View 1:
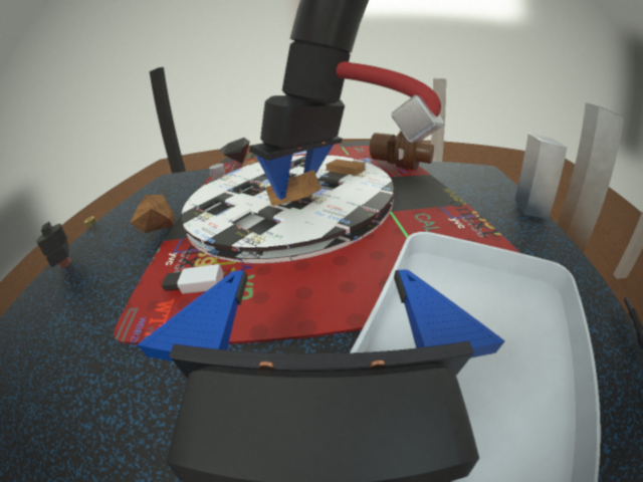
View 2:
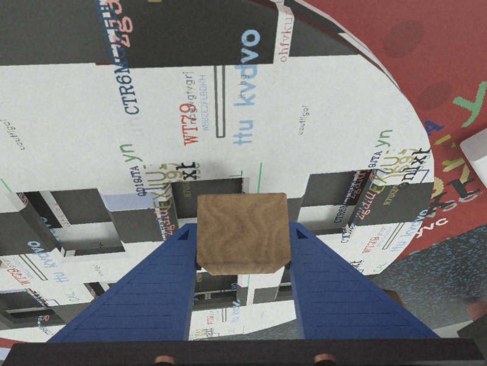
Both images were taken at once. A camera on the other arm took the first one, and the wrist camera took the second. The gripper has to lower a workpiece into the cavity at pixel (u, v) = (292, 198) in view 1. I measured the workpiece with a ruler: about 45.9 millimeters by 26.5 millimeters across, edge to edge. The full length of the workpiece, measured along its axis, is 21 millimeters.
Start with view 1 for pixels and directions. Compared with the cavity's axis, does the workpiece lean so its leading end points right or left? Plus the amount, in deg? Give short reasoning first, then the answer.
Leading end at (296, 198)
20 mm back along its center line: (289, 179)
If it were straight, that would be at (293, 179)
The difference has a component of 4.4 px left
At about 1.04 px/mm, that's 4.4 / 1.04 = 4.2 mm
Its back end leans asin(4.2 / 20) = 12° that way, so its leading end points right
So: Right, 12°
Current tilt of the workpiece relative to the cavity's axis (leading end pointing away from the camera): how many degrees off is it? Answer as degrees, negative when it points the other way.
-19
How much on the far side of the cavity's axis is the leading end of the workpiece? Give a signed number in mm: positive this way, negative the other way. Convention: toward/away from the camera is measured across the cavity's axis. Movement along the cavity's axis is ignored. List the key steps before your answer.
View 1: leading end at (296, 198), cavity at (292, 198)
View 2: leading end at (241, 211), cavity at (209, 219)
Let g be the gap along the axis, d the offset away from view 1's camera, and s the offset to the right in view 1
s ≈ 3.9 mm
In view 1 it looks 0.0 mm out along the axis: 0.91 g + 0.41 d = 0.0
In view 2 it looks 11.7 mm across the axis (right is positive): -0.7 d - 0.72 s = 11.7
Solving: g = 9.3 mm, d = -20.7 mm
So: -20.7
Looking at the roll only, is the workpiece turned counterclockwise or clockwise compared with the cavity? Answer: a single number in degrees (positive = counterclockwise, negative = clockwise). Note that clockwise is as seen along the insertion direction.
3
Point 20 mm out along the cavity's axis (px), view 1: (289, 181)
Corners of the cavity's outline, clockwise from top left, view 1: (268, 199), (285, 190), (317, 198), (300, 208)
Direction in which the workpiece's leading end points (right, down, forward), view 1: [0.33, 0.90, 0.27]
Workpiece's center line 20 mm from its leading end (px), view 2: (243, 268)
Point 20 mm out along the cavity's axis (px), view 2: (212, 263)
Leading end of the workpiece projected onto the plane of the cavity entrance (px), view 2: (238, 191)
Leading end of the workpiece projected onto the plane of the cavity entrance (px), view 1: (297, 206)
